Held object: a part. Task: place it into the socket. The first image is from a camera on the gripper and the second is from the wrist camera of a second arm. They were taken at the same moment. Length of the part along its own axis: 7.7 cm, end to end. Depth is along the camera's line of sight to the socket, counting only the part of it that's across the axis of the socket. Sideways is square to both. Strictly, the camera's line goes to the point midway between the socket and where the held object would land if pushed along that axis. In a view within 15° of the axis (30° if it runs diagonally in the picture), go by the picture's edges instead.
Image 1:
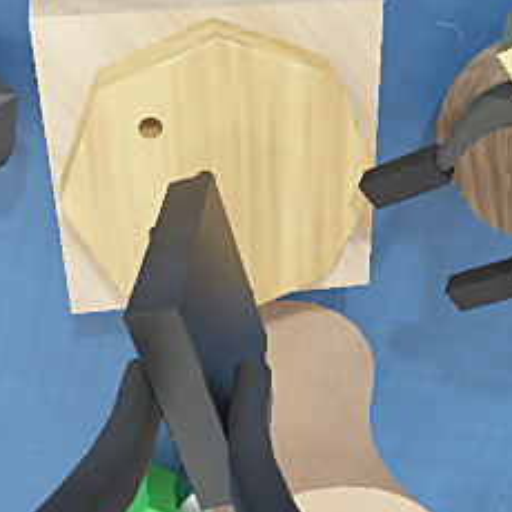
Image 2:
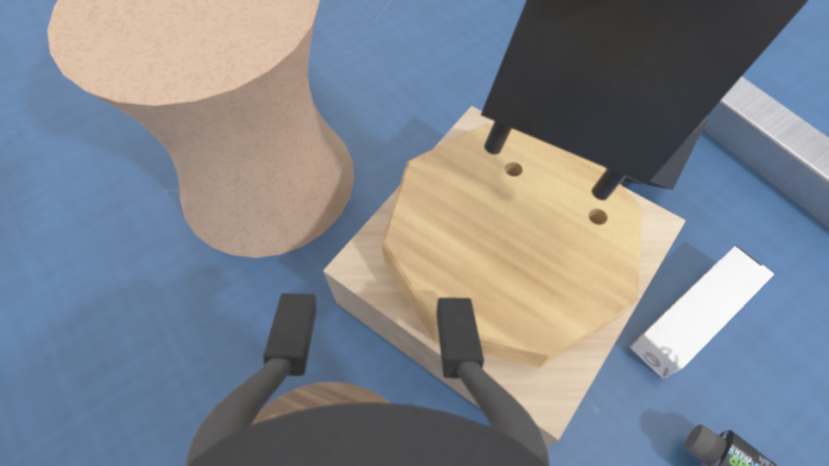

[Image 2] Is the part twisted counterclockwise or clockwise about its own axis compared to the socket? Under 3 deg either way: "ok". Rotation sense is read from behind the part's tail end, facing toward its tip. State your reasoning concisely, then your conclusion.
Across its tip, its midline runs from [483, 145] to [607, 198]
Matched to the socket, that would run from [490, 136] to [602, 209]
So it's rolled about 15° counterclockwise
Final answer: counterclockwise
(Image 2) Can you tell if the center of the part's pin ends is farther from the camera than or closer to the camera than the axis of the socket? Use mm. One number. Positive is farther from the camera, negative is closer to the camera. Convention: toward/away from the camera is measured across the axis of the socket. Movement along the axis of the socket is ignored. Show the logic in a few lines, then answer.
Image 2: tip at [545, 171], socket at [554, 192]
Image 1: tip at [225, 237], socket at [155, 183]
Let g be the gap along the axis, d the offset away from image 2's camera, and s the offset to the right in image 2
s ≈ -4.9 mm
In image 2 it looks 4.5 mm out along the axis: 0.58 g + 0.82 d + 0.02 s = 4.5
In image 1 it looks 15.4 mm across the axis (right is positive): -0.98 d - 0.17 s = 15.4
Solving: g = 28.9 mm, d = -14.9 mm
Final answer: -14.9
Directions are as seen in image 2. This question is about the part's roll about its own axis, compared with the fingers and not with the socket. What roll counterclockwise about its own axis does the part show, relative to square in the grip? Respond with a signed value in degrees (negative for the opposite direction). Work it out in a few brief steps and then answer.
Across its tip, its midline runs from [483, 145] to [607, 198]
Square in the fingers, that would run from [490, 136] to [602, 209]
So it's rolled about 15° counterclockwise
Final answer: 15
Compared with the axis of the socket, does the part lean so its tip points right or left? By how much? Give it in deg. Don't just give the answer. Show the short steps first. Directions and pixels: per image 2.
Tip at [545, 171]
50 mm back along its center line: [640, 15]
If it were straight, that would be at [595, 27]
The difference has a component of 38.6 px right
At about 5.06 px/mm, that's 38.6 / 5.06 = 7.6 mm
Its tail end leans asin(7.6 / 50) = 9° that way, so its tip points left
Final answer: 9 deg left
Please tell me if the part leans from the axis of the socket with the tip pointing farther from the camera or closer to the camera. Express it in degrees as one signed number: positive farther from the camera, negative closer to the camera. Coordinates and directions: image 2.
-10
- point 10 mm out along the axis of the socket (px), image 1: [157, 201]
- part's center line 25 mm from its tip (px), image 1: [216, 284]
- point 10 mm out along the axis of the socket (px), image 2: [561, 175]
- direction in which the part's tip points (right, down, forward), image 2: [-0.19, 0.55, 0.81]
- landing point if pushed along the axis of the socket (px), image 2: [527, 222]
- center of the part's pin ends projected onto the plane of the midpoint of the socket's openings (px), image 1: [212, 182]
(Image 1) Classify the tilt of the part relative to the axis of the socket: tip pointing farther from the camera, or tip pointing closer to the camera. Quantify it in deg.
8 deg farther
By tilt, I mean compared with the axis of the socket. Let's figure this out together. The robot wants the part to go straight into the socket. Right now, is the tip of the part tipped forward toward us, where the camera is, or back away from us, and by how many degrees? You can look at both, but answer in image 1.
Back away from us, 8 degrees.
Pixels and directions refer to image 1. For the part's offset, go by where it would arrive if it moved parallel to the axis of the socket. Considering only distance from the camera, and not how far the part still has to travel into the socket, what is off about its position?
It is too far from the camera
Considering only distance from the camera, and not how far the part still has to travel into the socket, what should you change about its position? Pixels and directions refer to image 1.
Move it closer to the camera
